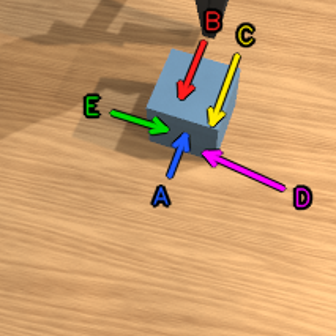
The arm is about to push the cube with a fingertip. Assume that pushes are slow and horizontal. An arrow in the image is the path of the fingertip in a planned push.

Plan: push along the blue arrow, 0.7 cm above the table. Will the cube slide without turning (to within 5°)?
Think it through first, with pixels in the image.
The push goes from [169, 175] to [185, 135].
In the image, it goes mostly up.
The center of mass is at [193, 105]. Projected to the push's height, it's at [193, 117].
The push's line passes through the center of mass.
Pushing up, through the center of mass, slides it with almost no turn.
Answer: Yes
